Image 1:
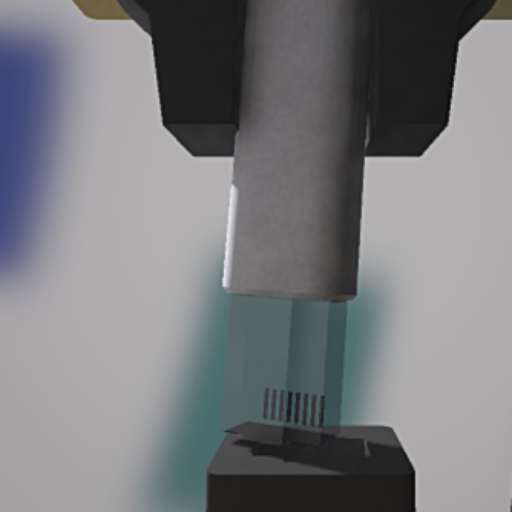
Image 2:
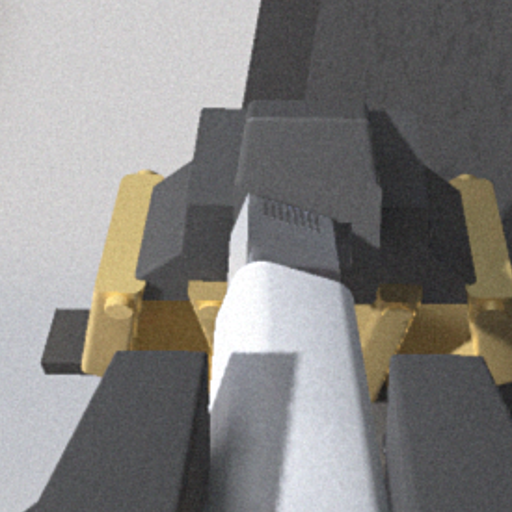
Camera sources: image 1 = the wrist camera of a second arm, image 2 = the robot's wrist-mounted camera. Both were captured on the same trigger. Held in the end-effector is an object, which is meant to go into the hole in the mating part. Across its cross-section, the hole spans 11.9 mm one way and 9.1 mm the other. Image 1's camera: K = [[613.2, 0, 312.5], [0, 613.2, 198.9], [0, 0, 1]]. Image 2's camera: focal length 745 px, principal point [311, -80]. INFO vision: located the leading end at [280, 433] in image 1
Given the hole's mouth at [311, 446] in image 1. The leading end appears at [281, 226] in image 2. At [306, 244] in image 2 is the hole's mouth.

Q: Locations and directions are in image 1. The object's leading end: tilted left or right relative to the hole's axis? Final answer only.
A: left

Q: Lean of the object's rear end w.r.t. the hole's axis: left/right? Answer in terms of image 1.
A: right

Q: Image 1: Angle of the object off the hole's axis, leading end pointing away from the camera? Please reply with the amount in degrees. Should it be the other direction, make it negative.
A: 0

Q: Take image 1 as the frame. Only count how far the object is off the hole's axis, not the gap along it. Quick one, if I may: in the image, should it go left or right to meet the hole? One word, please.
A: right

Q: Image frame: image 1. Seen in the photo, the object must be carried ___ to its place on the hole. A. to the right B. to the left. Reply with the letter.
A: A

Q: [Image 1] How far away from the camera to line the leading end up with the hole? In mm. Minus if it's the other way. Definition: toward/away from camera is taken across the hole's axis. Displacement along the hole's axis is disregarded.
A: -3.2

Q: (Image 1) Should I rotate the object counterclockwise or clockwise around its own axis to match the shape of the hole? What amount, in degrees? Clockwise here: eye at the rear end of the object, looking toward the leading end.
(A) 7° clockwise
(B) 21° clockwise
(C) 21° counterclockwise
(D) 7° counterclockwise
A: C
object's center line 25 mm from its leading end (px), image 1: [296, 209]
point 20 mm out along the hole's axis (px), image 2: [305, 366]
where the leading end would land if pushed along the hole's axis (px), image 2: [281, 223]
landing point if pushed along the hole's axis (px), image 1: [280, 438]
